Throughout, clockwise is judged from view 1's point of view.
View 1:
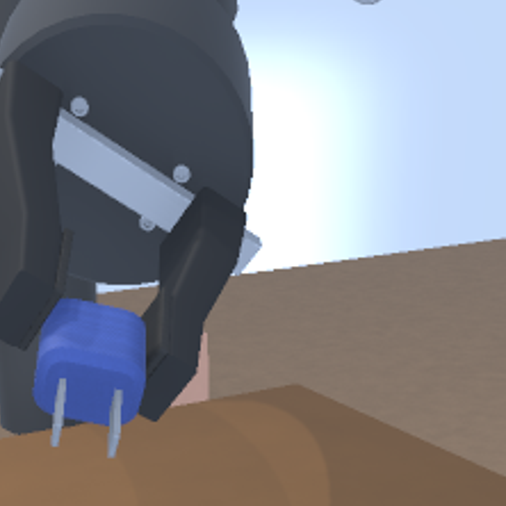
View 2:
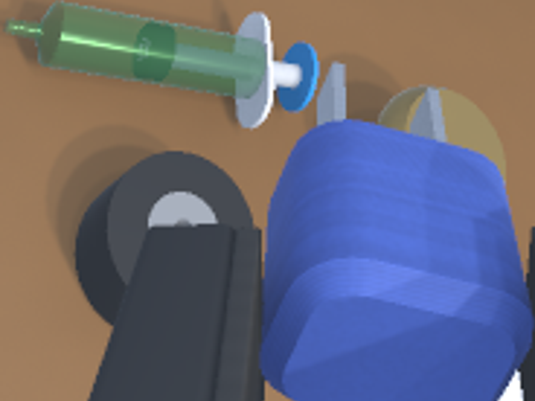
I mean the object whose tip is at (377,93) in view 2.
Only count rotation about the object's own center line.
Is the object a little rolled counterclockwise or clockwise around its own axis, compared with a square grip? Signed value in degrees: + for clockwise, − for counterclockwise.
-19
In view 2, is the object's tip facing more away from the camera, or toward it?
Away
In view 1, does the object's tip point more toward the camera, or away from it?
Toward
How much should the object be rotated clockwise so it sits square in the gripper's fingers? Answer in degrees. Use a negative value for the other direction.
19
